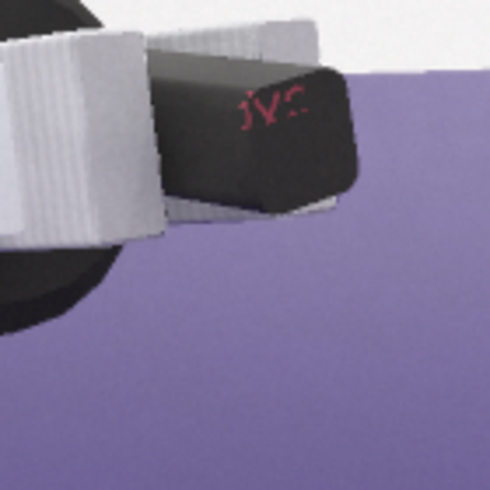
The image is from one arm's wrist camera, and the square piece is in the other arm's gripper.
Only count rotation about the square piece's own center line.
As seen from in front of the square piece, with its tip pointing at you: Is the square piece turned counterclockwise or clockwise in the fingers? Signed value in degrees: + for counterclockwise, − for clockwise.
10
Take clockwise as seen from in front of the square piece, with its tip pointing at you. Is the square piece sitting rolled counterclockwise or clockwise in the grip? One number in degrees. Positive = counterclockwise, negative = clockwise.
10
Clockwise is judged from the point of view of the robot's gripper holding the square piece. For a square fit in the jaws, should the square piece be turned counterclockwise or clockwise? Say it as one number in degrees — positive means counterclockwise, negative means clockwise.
10
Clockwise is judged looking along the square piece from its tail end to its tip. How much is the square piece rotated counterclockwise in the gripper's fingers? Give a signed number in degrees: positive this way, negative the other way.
-10
